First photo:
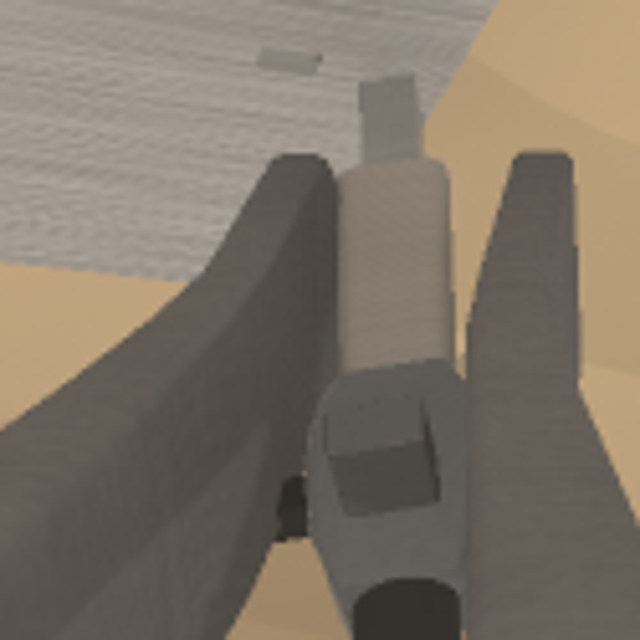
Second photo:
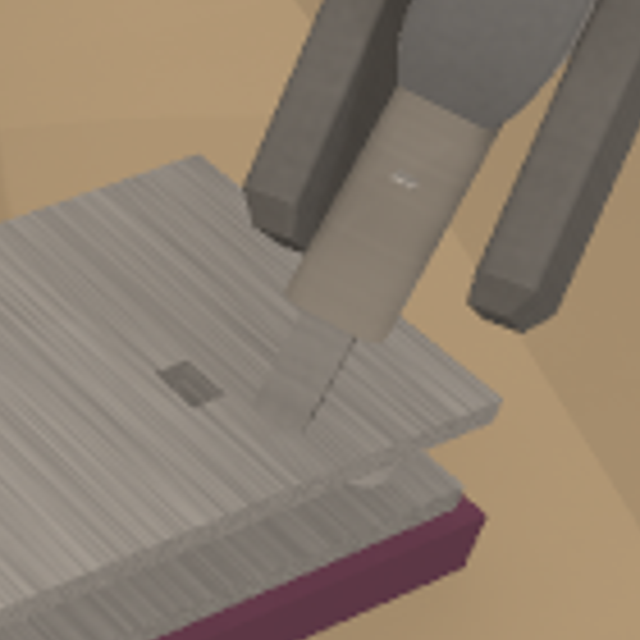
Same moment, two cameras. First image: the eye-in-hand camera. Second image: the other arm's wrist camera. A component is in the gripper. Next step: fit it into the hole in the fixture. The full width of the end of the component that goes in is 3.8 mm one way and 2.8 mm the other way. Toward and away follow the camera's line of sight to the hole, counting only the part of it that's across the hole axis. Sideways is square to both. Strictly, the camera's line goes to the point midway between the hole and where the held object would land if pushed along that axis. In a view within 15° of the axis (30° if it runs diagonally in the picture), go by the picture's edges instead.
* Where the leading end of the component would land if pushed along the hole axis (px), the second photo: (273, 435)
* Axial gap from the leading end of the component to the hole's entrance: 2.0 mm
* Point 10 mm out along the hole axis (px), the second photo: (226, 275)
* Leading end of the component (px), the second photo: (280, 414)
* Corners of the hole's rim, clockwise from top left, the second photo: (153, 372), (186, 360), (226, 394), (193, 408)
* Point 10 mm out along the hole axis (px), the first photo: (278, 191)
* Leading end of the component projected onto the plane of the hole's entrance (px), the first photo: (391, 65)
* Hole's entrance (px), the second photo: (190, 383)

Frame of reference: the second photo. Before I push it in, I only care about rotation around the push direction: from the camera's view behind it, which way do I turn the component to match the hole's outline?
Clockwise

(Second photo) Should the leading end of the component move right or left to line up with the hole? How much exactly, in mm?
6.4 mm left

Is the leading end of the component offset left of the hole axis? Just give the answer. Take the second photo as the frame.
No

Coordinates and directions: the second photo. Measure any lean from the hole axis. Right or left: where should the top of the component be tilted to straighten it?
left

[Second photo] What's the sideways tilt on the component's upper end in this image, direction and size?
Right, 8°
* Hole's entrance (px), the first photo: (288, 62)

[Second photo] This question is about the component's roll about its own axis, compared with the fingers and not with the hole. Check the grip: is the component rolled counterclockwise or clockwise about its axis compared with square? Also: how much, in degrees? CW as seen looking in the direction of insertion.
Unclear from this view: probably between 23° clockwise and 10° counterclockwise. A closer look or another angle would help.
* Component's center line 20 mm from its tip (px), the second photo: (414, 170)
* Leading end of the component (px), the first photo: (390, 90)

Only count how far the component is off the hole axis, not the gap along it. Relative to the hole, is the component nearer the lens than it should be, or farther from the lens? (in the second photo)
Nearer

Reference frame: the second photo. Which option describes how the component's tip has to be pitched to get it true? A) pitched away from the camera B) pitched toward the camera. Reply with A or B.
A
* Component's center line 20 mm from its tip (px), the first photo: (397, 320)
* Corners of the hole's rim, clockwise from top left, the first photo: (263, 45), (323, 55), (312, 78), (252, 69)
